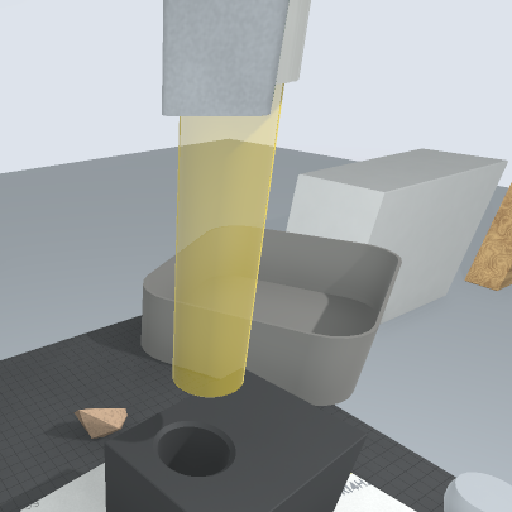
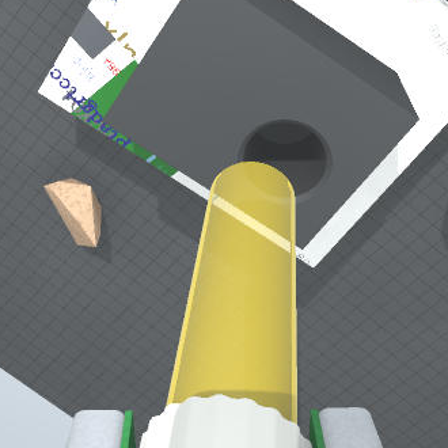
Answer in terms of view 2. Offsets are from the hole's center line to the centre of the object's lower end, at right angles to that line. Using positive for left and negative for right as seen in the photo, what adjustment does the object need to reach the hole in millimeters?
-8.6 mm
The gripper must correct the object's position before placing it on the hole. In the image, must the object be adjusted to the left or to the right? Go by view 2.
To the right
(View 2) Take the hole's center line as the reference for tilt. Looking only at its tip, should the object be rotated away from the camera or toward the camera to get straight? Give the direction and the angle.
Away from the camera, 3°
